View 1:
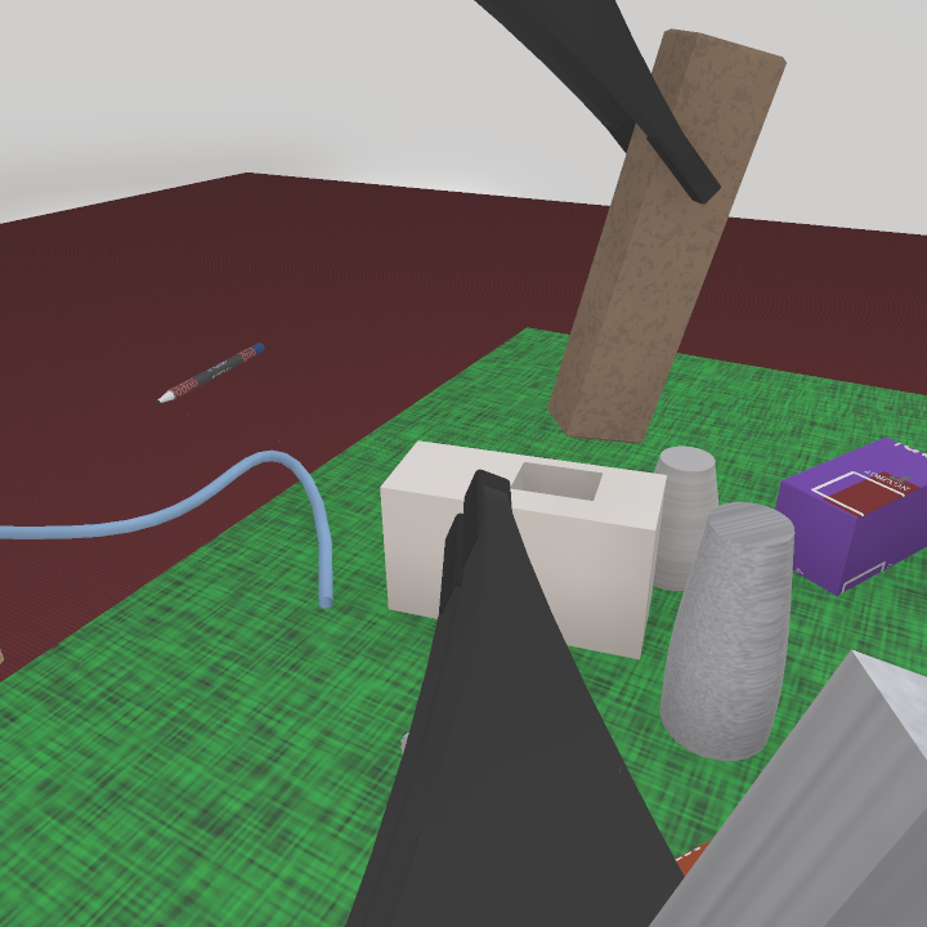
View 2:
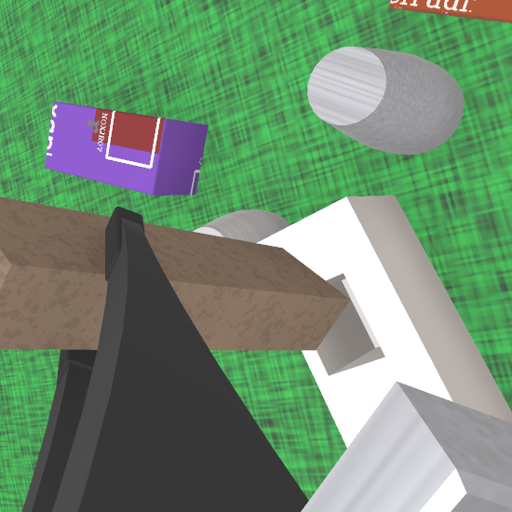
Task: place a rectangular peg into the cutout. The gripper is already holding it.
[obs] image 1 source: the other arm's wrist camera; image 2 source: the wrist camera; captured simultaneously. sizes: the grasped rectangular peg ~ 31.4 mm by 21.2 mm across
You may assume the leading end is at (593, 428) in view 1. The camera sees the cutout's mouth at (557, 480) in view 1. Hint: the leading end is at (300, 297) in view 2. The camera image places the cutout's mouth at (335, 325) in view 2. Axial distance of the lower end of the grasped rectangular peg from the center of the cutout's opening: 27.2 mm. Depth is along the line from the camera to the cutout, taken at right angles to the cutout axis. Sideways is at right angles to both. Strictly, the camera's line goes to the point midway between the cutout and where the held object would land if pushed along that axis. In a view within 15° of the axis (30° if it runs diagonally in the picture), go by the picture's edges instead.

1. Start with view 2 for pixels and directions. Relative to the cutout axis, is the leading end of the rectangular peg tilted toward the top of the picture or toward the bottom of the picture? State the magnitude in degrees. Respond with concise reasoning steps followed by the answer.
Leading end at (300, 297)
50 mm back along its center line: (207, 288)
If it were straight, that would be at (230, 320)
The difference has a component of 38.6 px toward the top of the picture
At about 3.44 px/mm, that's 38.6 / 3.44 = 11.2 mm
Its tail end leans asin(11.2 / 50) = 13° that way, so its leading end points toward the bottom of the picture
Answer: Down, 13°
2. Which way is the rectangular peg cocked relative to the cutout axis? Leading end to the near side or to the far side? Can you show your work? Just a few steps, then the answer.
Leading end at (300, 297)
50 mm back along its center line: (207, 288)
If it were straight, that would be at (230, 320)
The difference has a component of 11.9 px to the far side
At about 2.95 px/mm, that's 11.9 / 2.95 = 4.0 mm
Its tail end leans asin(4.0 / 50) = 5° that way, so its leading end points to the near side
Answer: Near side
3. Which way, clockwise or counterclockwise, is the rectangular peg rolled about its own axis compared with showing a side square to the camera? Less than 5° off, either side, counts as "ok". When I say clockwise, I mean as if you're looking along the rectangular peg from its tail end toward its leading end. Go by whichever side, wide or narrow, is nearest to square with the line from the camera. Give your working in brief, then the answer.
Across its leading end, its midline runs from (286, 319) to (314, 275)
Square to the camera, that would run from (298, 324) to (302, 270)
So it's rolled about 31° clockwise
Answer: Clockwise
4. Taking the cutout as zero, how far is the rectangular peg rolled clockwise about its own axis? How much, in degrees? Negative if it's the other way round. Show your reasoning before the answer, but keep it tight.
Across its leading end, its midline runs from (286, 319) to (314, 275)
Matched to the cutout, that would run from (278, 307) to (323, 287)
So it's rolled about 32° counterclockwise
Answer: -32
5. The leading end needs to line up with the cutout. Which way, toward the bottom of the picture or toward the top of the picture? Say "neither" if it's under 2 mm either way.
Down
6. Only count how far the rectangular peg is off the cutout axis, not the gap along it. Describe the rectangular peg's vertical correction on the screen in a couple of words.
Move it down
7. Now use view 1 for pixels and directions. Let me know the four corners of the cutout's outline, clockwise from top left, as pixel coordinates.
(524, 461), (603, 473), (593, 501), (509, 488)
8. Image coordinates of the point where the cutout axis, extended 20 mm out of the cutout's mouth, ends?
(559, 436)
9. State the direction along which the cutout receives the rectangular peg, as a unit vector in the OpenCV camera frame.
[0.01, 0.88, 0.48]
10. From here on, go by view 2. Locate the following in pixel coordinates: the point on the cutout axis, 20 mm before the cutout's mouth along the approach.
(315, 334)
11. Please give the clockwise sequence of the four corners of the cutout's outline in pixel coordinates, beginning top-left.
(290, 296), (343, 273), (385, 357), (328, 376)
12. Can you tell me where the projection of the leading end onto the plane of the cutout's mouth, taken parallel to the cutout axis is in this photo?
(329, 288)
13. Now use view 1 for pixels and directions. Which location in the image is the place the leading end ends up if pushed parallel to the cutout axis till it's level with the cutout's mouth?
(588, 490)
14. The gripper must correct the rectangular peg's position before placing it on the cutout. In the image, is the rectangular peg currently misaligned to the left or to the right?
To the right
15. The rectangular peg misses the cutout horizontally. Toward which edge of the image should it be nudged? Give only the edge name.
left
